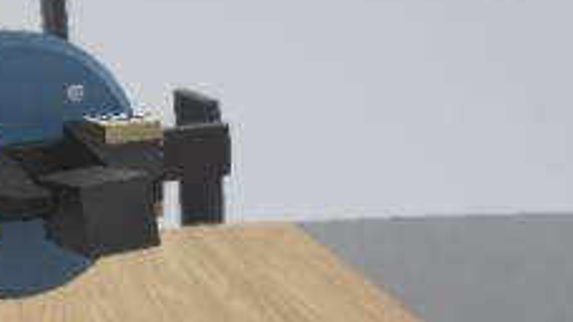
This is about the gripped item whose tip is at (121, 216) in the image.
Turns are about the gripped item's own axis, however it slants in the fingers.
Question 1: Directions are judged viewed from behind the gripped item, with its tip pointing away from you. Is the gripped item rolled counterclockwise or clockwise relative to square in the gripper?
clockwise

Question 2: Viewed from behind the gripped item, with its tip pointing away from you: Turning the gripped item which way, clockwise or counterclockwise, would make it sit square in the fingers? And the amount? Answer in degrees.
4° counterclockwise
